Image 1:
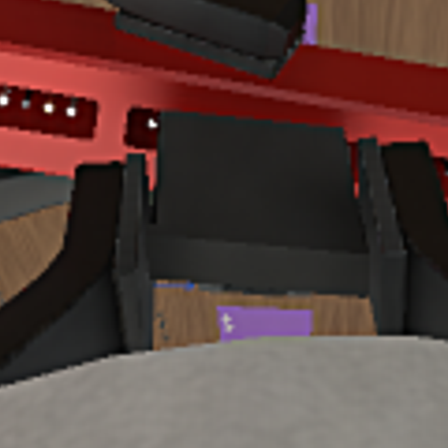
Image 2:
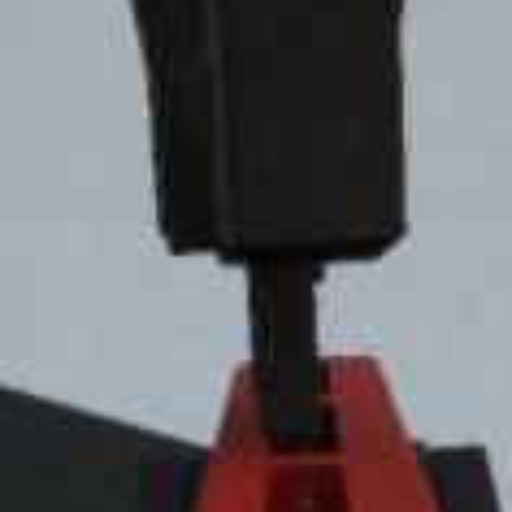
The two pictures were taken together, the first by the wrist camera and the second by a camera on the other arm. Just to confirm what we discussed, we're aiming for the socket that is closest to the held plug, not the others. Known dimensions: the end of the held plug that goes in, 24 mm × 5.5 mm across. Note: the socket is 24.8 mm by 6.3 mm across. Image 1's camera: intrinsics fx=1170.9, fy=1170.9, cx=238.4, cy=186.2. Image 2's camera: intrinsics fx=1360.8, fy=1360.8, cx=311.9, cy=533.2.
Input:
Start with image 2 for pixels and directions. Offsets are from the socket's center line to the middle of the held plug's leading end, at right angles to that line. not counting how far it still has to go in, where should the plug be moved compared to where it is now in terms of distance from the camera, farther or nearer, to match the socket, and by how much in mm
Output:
nearer, 4 mm
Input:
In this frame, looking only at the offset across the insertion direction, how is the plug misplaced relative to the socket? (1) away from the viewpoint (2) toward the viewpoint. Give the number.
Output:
1
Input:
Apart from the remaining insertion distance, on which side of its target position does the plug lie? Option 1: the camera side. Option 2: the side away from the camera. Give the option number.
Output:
2
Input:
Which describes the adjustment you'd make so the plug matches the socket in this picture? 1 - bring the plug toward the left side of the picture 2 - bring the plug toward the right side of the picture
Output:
2
